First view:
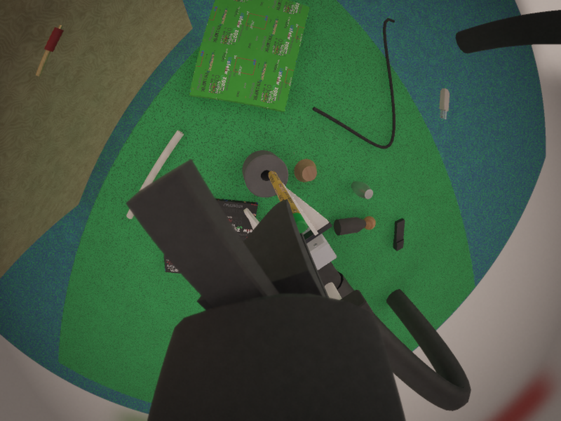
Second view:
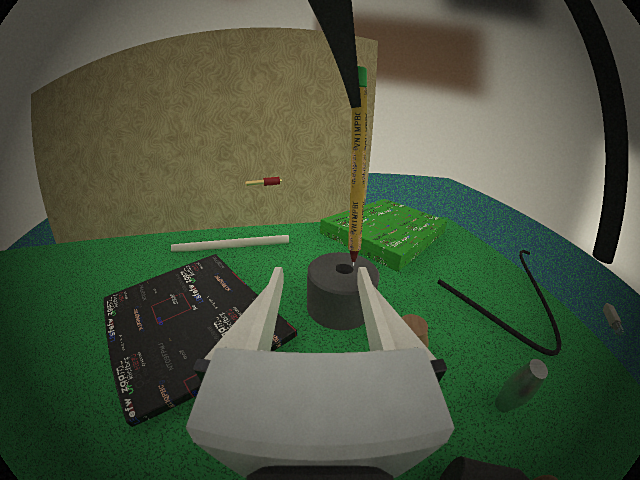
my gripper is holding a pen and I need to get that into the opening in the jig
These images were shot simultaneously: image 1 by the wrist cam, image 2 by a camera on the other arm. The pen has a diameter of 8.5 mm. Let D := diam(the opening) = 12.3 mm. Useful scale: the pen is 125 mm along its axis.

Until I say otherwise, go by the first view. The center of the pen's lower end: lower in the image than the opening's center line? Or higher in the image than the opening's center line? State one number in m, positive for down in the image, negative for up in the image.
-0.005

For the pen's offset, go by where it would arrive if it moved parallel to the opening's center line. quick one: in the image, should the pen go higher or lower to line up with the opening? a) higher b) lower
b

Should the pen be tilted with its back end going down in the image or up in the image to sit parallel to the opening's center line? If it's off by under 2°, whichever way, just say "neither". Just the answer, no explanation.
neither

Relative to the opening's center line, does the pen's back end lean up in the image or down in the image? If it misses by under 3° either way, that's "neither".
neither

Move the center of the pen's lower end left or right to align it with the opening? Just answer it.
left

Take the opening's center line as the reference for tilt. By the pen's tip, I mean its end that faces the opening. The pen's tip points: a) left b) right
b

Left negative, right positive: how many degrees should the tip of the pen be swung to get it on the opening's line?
-3°
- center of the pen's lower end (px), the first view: (270, 171)
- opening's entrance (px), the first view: (266, 175)
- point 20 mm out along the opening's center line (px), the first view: (270, 180)
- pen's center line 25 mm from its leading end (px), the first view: (273, 177)
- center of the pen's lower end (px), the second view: (353, 265)
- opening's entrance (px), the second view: (344, 268)
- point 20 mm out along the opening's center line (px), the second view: (347, 242)
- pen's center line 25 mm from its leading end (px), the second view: (355, 232)
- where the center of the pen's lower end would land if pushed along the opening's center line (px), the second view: (353, 267)
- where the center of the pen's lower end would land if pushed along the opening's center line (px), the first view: (270, 171)

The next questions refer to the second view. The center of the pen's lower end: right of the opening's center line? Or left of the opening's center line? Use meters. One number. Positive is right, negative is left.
0.006
